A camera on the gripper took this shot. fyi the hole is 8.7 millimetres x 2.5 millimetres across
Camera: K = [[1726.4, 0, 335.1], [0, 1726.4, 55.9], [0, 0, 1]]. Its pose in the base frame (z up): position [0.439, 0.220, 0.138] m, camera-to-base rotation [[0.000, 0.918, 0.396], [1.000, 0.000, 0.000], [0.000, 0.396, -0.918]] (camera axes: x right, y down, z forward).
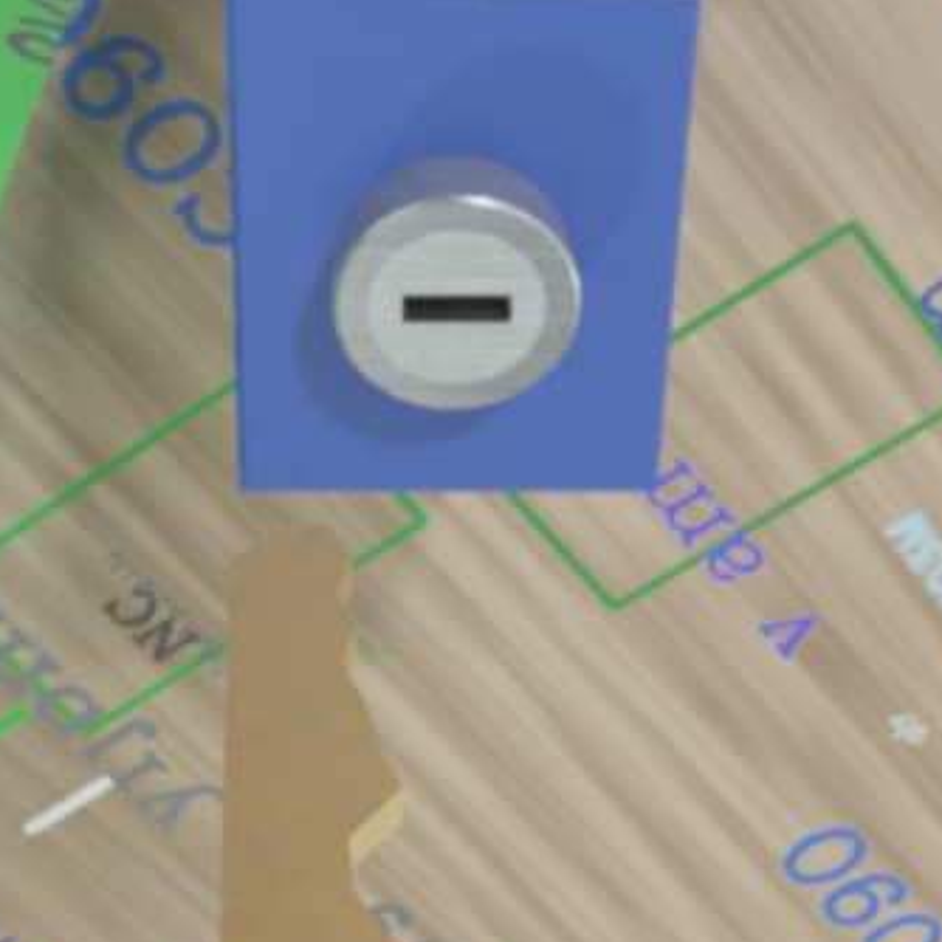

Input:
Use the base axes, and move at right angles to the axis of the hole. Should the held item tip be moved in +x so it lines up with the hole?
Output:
Yes
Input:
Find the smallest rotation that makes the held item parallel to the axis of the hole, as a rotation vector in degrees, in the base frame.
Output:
[2, 2, 0]
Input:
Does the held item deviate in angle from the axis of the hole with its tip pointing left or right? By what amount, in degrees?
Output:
Left, 3°
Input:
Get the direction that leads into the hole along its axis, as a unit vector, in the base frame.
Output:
[0.00, 0.00, -1.00]
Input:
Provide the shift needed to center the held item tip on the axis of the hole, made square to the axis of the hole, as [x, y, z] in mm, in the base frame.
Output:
[10.9, 11.2, 0.0]
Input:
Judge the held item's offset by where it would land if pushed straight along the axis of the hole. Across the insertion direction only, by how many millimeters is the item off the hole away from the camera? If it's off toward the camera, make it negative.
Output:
-11.5 mm
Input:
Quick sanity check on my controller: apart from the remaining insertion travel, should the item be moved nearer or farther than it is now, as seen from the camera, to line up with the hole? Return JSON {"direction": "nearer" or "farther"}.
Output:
{"direction": "farther"}
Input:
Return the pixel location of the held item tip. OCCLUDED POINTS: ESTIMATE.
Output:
(304, 539)
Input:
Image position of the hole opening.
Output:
(456, 308)
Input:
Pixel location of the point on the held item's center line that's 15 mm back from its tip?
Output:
(312, 740)
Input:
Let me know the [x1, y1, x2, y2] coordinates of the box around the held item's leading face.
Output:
[282, 524, 327, 554]
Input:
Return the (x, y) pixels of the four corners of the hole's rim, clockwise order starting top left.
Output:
(402, 294), (512, 294), (510, 322), (401, 322)
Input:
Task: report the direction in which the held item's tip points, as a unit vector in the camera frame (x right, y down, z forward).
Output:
[-0.04, -0.36, 0.93]
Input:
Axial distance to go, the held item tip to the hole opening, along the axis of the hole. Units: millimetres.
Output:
41.4 mm
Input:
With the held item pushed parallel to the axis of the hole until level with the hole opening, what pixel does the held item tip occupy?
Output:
(313, 185)
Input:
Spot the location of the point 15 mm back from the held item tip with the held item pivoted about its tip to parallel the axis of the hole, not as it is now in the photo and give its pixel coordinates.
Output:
(299, 750)
